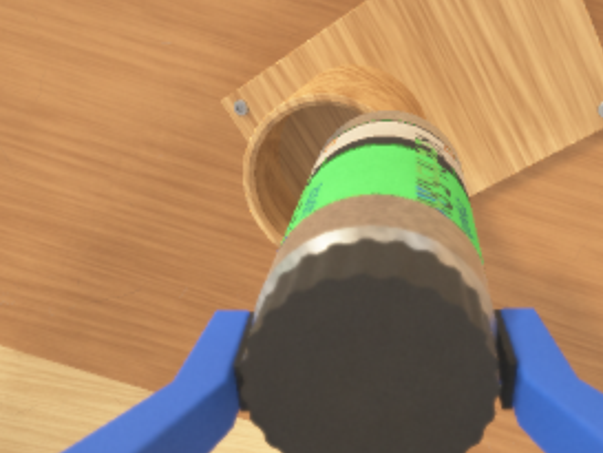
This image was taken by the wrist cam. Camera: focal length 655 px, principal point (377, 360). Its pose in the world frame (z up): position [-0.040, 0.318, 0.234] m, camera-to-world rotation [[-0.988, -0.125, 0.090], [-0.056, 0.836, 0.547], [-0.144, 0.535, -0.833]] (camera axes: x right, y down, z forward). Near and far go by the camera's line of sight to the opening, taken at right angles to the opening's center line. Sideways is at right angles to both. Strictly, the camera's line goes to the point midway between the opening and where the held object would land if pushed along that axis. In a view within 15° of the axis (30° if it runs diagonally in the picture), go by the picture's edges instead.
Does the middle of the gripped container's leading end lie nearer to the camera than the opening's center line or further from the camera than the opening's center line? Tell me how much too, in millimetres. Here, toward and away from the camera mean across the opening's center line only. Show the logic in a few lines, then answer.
Leading end at (388, 186), opening at (328, 187)
Gap along the axis ≈ 13.5 mm
Pushed straight in, it lands at (394, 171)
Its miss has a component of 47.7 px nearer to the camera
Scale that way ≈ 3.42 px/mm
Offset = 47.7 / 3.42 = 13.9 mm
Answer: 13.9 mm nearer
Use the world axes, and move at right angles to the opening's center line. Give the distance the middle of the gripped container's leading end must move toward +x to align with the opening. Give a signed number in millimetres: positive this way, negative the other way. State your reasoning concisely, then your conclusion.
Move to the right ≈ -14.1 mm, along [-0.90, 0.43, 0.00]
Move further from the camera ≈ 13.9 mm, along [0.43, 0.90, 0.00]
x: -14.1 × -0.9 + 13.9 × 0.43 = 18.7 mm
Answer: 18.7
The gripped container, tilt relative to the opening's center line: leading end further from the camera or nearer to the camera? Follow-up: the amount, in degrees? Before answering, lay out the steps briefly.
Leading end at (388, 186)
50 mm back along its center line: (381, 266)
If it were straight, that would be at (355, 266)
The difference has a component of 11.4 px nearer to the camera
At about 4.6 px/mm, that's 11.4 / 4.6 = 2.5 mm
Its tail end leans asin(2.5 / 50) = 3° that way, so its leading end points further from the camera
Answer: 3° further
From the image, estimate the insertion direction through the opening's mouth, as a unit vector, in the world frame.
[0.00, 0.00, -1.00]
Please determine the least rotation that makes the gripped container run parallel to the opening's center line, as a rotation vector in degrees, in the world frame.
[0, 6, 0]
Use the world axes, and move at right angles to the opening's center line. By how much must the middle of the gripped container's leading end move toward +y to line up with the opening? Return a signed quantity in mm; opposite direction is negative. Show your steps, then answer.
Move to the right ≈ -14.1 mm, along [-0.90, 0.43, 0.00]
Move further from the camera ≈ 13.9 mm, along [0.43, 0.90, 0.00]
y: -14.1 × 0.43 + 13.9 × 0.9 = 6.4 mm
Answer: 6.4
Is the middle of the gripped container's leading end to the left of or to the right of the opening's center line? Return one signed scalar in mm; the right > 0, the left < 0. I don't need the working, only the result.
14.1
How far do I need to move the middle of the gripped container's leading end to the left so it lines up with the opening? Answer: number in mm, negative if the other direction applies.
14.1
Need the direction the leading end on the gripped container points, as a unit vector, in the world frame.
[0.10, 0.01, -0.99]
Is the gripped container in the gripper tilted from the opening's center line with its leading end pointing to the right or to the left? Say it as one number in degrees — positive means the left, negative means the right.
5
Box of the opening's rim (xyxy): [253, 106, 405, 259]
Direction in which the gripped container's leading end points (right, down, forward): [0.04, -0.54, 0.84]
